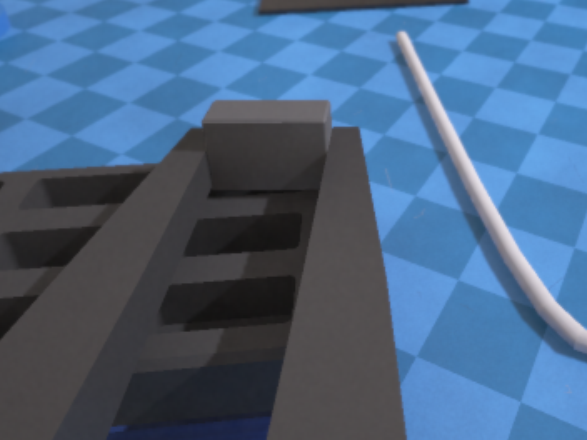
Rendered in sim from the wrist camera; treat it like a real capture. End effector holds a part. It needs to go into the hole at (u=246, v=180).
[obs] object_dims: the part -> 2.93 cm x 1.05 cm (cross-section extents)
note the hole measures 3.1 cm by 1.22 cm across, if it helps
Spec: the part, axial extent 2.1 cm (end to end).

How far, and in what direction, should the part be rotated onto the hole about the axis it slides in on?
5 degrees counterclockwise

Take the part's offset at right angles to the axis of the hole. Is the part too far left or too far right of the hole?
right

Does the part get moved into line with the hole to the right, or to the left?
left

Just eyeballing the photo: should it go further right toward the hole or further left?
It should go further left.

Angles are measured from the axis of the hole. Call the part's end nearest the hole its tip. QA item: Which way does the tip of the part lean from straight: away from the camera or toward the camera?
The tip leans 2° toward the camera.

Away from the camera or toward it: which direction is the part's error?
Toward the camera.

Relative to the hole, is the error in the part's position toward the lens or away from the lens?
Toward the lens
